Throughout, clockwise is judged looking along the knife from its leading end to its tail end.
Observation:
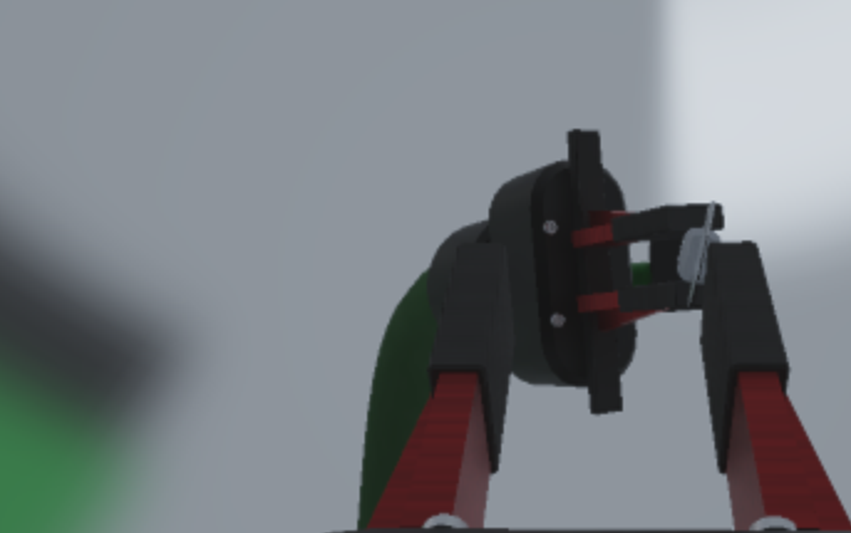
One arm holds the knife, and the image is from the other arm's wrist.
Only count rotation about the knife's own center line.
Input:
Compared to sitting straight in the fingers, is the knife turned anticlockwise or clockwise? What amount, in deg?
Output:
17° clockwise

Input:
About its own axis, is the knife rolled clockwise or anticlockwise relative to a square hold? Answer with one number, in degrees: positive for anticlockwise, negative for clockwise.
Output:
-17
